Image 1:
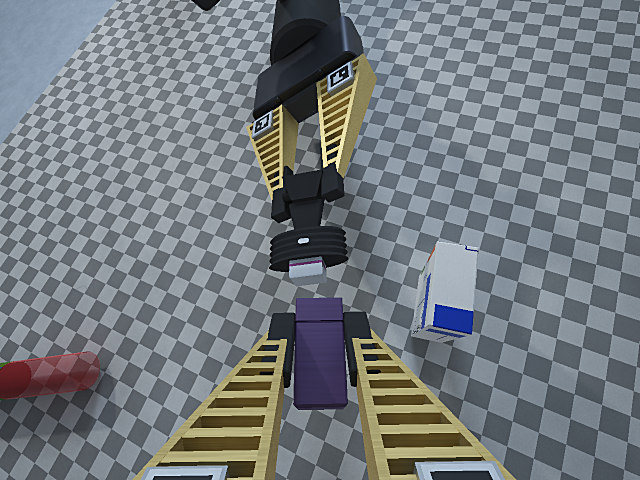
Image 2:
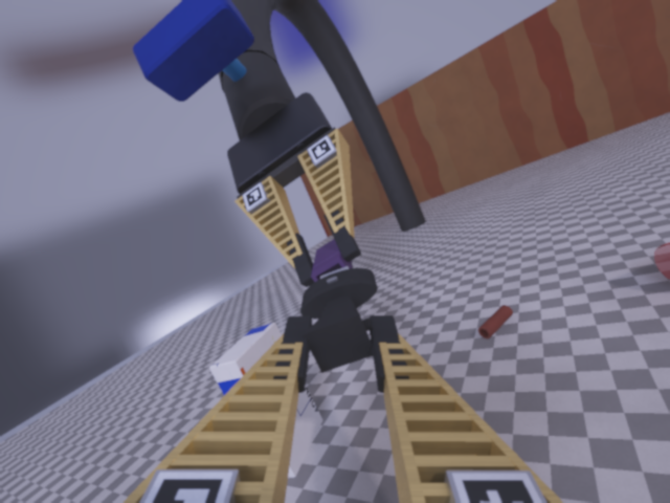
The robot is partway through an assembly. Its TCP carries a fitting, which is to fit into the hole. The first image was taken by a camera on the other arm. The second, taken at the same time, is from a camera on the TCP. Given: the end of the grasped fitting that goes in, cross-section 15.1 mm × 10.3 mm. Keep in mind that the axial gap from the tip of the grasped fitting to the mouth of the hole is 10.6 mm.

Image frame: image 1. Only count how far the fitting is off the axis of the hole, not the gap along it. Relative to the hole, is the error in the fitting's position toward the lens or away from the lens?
Toward the lens
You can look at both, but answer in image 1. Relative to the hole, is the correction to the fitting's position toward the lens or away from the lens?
Away from the lens
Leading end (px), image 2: (337, 279)
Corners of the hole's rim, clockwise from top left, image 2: (315, 276), (338, 262), (349, 277), (326, 291)
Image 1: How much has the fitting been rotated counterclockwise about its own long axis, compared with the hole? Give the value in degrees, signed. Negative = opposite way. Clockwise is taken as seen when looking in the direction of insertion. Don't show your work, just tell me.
-12
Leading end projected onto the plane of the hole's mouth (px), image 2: (337, 270)
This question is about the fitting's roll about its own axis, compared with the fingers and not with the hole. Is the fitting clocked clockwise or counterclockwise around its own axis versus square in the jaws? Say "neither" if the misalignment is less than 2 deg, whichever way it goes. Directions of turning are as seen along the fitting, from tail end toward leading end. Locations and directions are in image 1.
Counterclockwise
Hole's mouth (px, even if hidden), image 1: (319, 303)
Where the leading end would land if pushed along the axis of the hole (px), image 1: (308, 302)
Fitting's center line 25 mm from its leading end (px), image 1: (307, 233)
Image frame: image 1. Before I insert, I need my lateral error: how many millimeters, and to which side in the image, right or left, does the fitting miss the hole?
5 mm, left
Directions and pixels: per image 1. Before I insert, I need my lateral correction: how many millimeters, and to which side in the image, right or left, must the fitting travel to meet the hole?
5 mm, right
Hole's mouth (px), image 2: (332, 277)
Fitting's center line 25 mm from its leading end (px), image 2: (338, 302)
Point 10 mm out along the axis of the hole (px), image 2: (331, 285)
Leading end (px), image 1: (308, 280)
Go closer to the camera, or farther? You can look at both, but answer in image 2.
Farther.
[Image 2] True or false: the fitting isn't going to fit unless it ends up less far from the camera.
False
